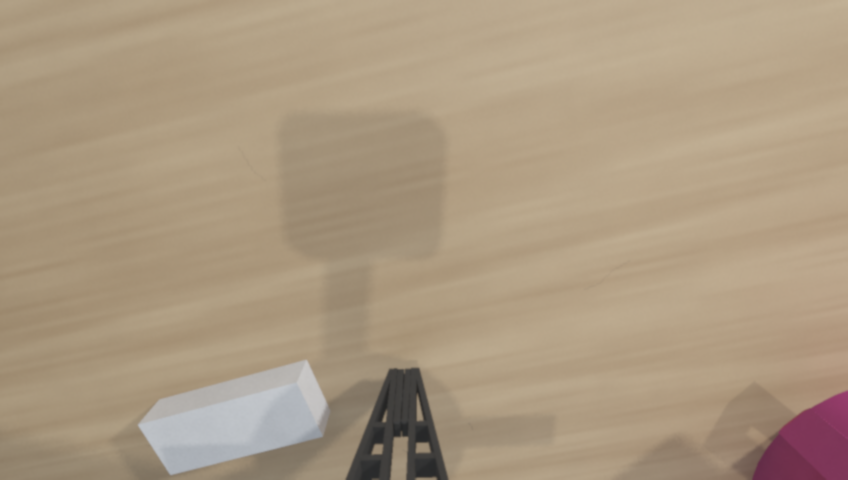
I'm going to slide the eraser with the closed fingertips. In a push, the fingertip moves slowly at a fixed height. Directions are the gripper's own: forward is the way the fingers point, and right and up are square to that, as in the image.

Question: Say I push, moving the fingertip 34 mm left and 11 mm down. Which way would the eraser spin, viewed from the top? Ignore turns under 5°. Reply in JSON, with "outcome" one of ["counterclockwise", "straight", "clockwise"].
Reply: {"outcome": "straight"}

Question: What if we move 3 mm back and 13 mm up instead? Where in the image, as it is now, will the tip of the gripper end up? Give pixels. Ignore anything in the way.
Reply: (402, 347)
